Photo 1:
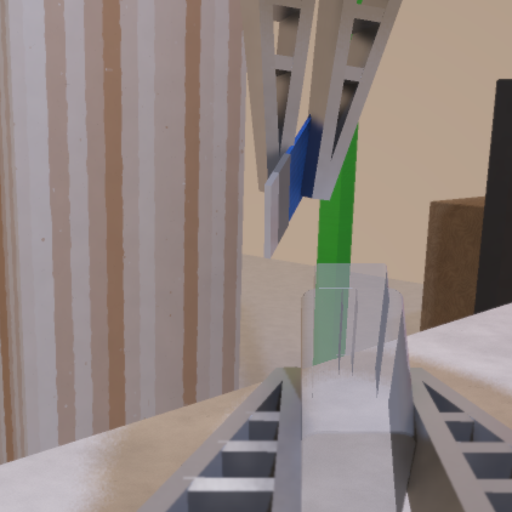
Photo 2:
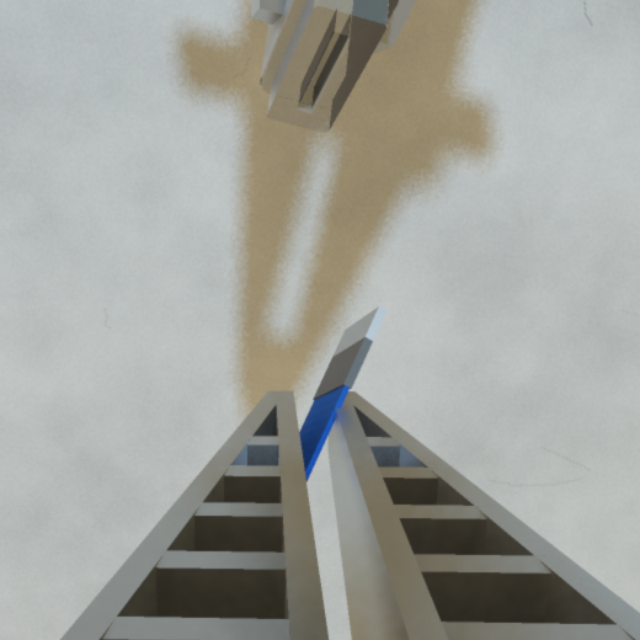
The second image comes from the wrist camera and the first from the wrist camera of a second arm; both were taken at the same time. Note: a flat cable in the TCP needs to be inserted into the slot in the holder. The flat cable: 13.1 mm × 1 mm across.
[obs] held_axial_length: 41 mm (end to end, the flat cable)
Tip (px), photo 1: (267, 223)
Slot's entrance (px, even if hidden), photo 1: (346, 320)
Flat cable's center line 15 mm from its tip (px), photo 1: (295, 175)
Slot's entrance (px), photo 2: (321, 75)
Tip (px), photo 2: (364, 320)
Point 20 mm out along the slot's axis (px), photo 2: (305, 219)
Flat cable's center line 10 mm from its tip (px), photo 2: (330, 394)
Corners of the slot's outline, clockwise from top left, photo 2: (334, 34), (348, 38), (311, 112), (298, 108)
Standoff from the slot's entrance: 26 mm
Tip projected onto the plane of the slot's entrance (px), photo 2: (379, 138)
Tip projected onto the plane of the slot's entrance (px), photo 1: (262, 360)
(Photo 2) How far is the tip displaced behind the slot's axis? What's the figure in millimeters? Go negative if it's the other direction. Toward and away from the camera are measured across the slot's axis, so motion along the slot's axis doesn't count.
+11
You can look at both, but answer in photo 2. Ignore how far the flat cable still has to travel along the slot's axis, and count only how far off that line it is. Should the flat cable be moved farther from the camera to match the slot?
No
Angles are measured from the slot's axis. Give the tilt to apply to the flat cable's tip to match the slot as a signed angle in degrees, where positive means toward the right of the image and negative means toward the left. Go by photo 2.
-19°
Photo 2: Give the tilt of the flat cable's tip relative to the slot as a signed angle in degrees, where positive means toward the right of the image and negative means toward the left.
+19°
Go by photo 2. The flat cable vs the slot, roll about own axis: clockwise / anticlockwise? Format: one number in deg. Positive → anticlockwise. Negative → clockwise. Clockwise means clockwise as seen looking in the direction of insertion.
0
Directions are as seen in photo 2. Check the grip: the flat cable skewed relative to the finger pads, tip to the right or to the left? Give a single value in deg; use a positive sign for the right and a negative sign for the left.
+25
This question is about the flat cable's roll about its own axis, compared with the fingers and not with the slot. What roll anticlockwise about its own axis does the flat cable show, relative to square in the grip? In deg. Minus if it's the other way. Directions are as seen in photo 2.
-13
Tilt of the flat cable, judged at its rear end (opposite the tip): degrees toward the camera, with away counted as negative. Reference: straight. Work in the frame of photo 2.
-6°
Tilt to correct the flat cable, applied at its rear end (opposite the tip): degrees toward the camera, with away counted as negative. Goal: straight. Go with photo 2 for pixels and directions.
6°
